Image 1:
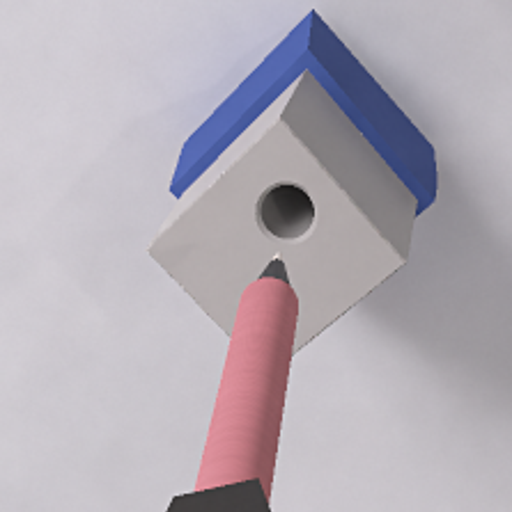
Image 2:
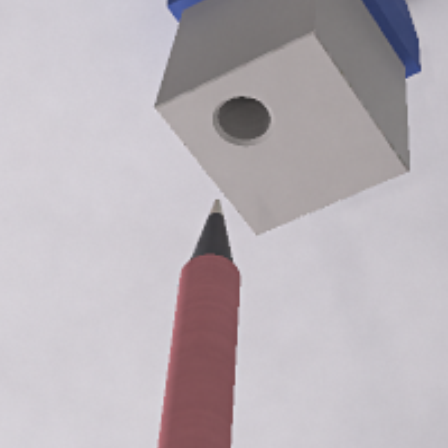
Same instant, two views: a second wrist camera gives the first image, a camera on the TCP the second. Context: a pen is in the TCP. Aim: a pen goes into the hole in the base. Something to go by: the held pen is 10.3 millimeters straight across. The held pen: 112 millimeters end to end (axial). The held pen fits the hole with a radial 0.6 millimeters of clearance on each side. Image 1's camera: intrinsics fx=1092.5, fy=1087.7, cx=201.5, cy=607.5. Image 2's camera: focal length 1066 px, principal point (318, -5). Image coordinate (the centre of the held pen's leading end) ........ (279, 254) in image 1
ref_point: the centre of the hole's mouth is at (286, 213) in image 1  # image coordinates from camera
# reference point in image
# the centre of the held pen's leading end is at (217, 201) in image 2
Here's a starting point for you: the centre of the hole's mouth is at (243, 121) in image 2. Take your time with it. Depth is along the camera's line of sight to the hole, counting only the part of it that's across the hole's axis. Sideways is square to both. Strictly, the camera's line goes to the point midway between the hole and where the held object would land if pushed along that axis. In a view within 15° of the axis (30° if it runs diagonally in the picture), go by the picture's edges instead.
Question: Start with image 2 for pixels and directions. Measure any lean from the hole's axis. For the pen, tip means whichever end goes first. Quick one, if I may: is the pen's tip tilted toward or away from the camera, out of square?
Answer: Away
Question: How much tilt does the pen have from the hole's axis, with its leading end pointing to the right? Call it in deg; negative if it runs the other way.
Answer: -3
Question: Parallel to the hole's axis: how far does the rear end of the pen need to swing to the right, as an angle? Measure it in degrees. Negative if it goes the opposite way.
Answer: -3
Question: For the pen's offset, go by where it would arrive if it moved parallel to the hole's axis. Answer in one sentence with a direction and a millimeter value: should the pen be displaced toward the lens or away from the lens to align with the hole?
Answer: It should be displaced 3.0 mm away from the lens.
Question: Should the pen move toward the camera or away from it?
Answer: away
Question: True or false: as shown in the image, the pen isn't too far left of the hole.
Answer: False
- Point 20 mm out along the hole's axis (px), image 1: (271, 248)
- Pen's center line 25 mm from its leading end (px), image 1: (267, 316)
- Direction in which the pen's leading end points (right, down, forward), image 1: [0.13, -0.66, 0.74]
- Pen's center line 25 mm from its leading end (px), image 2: (208, 294)
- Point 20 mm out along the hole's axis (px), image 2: (233, 182)
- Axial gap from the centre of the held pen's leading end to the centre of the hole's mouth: 29.6 mm
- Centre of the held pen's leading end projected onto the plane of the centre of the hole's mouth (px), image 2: (235, 108)
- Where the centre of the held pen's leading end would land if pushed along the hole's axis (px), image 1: (300, 202)
